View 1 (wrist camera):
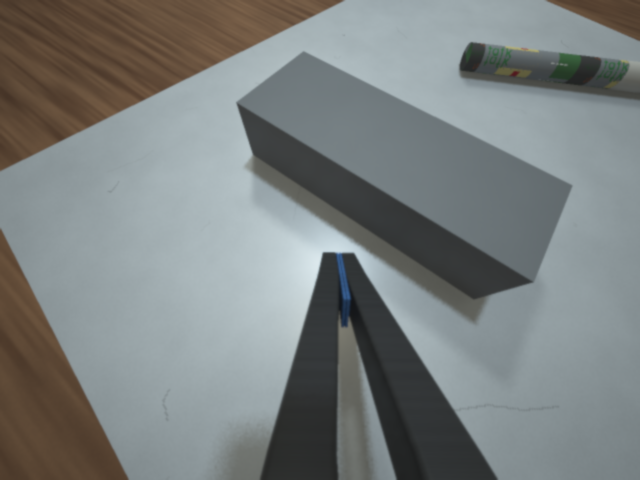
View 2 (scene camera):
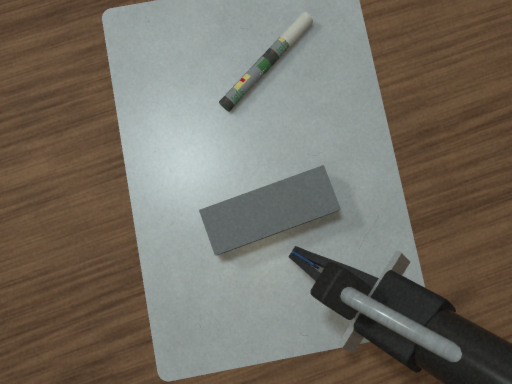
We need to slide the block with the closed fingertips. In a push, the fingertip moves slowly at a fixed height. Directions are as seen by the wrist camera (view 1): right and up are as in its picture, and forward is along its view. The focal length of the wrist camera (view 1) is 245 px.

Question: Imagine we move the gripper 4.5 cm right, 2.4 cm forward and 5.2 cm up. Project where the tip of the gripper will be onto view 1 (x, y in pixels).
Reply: (418, 163)

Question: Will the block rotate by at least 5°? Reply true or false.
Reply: true
